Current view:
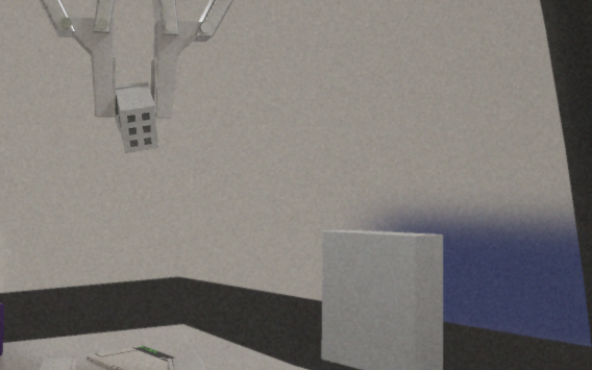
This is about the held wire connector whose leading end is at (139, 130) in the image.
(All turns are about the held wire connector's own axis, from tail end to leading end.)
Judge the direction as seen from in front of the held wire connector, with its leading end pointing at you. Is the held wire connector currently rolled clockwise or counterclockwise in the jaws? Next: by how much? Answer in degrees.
9 degrees counterclockwise

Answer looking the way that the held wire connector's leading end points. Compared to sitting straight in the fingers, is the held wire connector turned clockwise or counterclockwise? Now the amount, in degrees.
9 degrees clockwise
